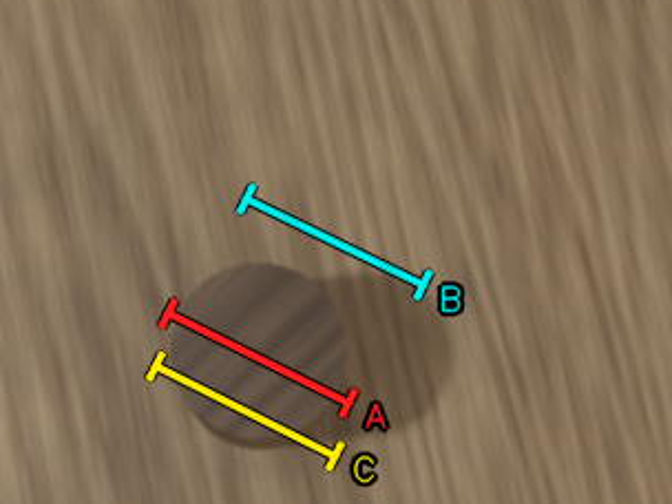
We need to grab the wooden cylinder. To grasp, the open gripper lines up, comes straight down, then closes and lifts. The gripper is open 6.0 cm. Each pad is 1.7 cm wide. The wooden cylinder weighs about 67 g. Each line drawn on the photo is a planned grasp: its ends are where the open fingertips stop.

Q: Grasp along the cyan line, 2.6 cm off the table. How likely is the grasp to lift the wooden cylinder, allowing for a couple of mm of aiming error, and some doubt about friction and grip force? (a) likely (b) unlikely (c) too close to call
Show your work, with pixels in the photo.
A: Open fingertips: [246, 198] and [423, 285]
Way in: clear.
Between the pads: nothing. They close 1.0 cm to the side of it.
Answer: b
